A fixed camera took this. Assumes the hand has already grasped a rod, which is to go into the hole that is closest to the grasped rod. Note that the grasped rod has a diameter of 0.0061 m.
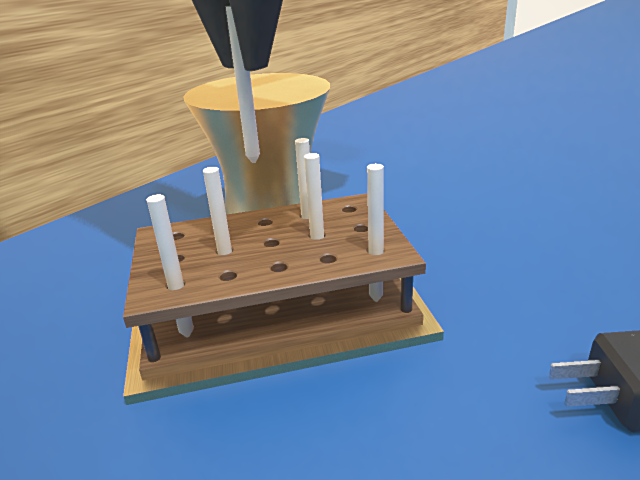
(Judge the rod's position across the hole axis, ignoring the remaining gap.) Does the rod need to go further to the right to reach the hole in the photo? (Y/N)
Y
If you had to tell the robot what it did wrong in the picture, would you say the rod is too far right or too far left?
I'd say it's too far left.
